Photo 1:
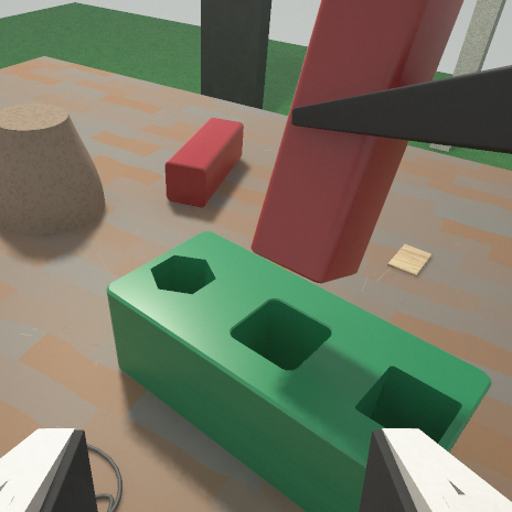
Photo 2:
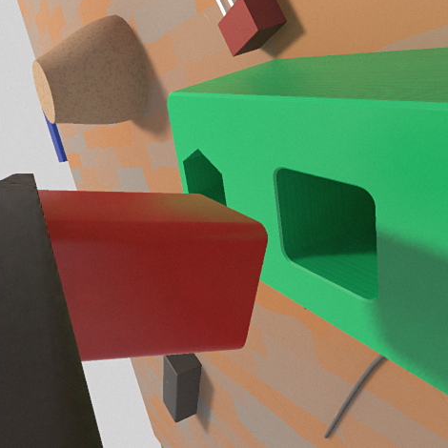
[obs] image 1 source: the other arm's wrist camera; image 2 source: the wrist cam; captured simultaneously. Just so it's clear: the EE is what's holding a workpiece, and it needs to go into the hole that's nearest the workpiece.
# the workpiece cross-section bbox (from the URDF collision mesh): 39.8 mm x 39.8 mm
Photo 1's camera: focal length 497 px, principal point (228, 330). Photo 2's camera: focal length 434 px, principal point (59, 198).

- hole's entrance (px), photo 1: (281, 331)
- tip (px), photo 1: (304, 262)
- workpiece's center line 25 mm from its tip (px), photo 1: (321, 209)
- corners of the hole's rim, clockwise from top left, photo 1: (226, 332), (274, 296), (335, 330), (290, 373)
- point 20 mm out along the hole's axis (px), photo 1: (286, 302)
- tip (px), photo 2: (218, 265)
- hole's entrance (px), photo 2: (320, 230)
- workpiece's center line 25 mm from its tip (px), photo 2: (148, 266)
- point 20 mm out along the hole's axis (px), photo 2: (272, 250)
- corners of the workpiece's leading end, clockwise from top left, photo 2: (197, 194), (270, 229), (244, 349), (181, 291)
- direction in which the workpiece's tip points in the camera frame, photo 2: [0.97, 0.02, 0.25]
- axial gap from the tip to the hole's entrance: 43 mm
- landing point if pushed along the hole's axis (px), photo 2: (327, 221)
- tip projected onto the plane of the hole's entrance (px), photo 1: (292, 329)

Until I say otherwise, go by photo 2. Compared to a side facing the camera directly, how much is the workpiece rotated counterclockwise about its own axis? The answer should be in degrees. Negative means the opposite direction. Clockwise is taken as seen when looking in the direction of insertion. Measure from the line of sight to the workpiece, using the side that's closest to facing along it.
-25

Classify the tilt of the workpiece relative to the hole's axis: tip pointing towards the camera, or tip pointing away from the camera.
away

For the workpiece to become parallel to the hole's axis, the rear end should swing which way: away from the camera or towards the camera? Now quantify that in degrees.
11 degrees away

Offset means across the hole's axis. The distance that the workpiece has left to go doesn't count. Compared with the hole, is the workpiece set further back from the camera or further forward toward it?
Further forward

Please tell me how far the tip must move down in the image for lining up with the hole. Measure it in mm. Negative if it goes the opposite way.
2

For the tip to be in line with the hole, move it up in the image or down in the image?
down

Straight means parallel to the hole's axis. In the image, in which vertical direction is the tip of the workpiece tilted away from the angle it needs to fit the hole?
Down

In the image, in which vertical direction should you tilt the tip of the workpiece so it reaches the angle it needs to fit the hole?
Up
